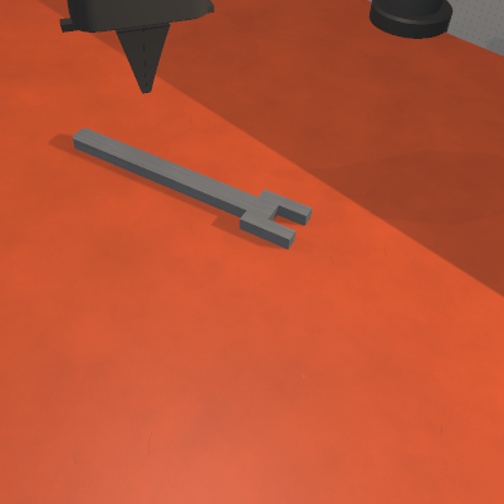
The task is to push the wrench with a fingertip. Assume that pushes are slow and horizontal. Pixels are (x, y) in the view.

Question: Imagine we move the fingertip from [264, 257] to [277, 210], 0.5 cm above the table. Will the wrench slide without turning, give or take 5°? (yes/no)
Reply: no

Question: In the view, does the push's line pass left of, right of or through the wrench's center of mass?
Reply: Right of it

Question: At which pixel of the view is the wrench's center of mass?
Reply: [190, 183]

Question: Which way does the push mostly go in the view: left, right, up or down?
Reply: up
